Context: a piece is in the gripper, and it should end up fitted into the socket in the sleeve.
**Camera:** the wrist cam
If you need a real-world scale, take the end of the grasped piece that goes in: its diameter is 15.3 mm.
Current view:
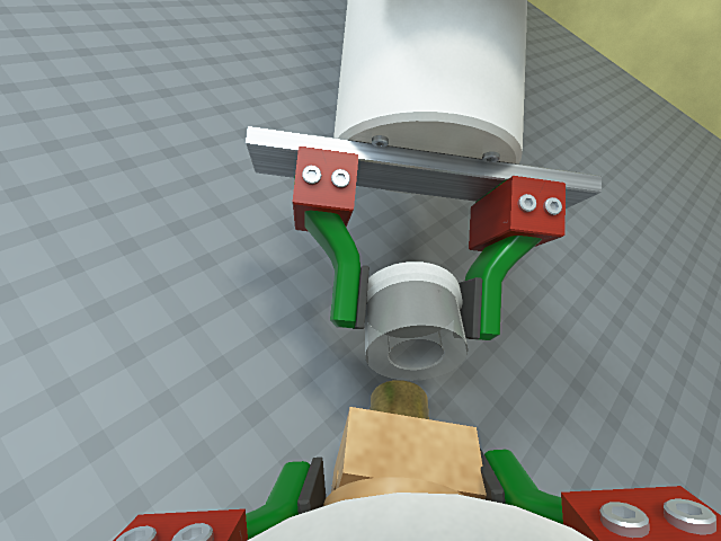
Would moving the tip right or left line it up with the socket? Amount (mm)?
6 mm right

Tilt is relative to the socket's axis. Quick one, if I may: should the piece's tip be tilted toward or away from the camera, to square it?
Toward

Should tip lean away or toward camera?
toward

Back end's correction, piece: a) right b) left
a

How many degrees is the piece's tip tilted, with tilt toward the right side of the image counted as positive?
3.3°
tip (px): (399, 397)
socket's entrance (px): (416, 355)
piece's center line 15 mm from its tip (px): (399, 449)
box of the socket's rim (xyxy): [389, 340, 443, 369]
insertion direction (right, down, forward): [0.00, -0.73, 0.68]
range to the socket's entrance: 12.4 cm
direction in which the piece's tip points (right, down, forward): [0.08, -0.61, 0.79]
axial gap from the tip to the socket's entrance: 13 mm
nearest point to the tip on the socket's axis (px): (420, 397)
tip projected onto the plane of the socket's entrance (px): (396, 355)
